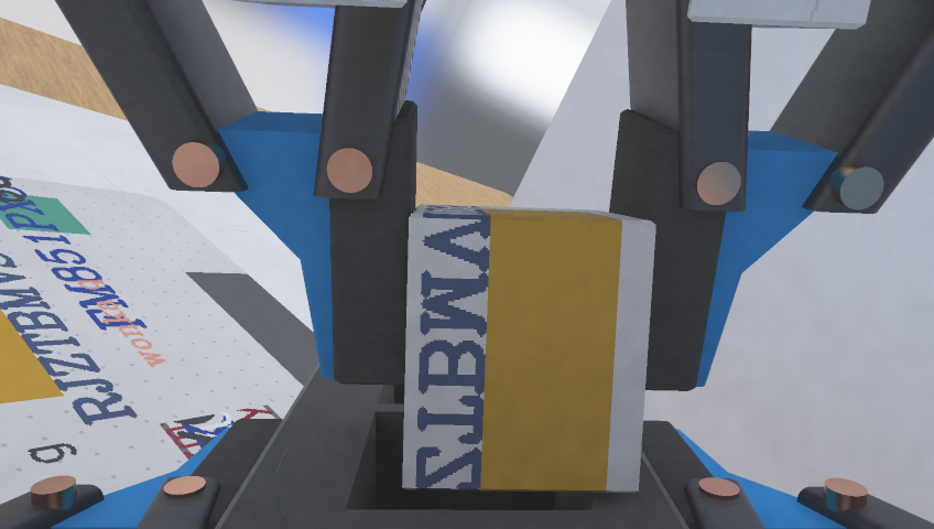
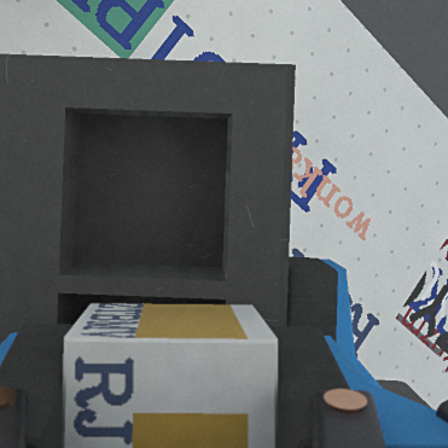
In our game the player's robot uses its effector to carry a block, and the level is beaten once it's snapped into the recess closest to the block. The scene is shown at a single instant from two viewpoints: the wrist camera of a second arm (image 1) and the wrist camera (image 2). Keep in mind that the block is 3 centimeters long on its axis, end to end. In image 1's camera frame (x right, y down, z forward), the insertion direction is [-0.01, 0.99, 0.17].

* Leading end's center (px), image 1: (509, 446)
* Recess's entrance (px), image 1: (468, 453)
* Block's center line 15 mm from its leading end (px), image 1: (514, 329)
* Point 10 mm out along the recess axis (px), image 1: (469, 377)
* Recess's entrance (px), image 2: (138, 380)
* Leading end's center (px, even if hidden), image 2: (170, 385)
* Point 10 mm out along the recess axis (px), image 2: (133, 401)
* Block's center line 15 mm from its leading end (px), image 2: (170, 413)
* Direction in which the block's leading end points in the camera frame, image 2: [-0.02, 0.07, 1.00]
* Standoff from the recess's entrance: 1 mm
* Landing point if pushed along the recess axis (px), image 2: (170, 383)
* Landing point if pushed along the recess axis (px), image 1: (508, 454)

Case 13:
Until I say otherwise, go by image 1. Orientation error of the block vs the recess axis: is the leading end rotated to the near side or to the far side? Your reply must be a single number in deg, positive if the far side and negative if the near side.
-3

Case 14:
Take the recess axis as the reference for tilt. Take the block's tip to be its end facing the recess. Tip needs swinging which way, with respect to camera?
Away from the camera.

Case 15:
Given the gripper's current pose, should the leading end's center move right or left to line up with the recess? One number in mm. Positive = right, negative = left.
-5

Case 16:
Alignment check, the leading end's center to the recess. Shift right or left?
Left

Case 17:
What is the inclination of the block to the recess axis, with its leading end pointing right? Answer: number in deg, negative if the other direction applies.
-1

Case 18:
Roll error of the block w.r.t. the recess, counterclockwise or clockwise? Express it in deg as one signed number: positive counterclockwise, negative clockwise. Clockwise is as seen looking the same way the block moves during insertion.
1

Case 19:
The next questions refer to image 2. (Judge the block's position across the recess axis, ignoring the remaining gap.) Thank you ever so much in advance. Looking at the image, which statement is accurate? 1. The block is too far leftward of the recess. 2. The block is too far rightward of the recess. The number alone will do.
2

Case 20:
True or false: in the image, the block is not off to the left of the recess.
True
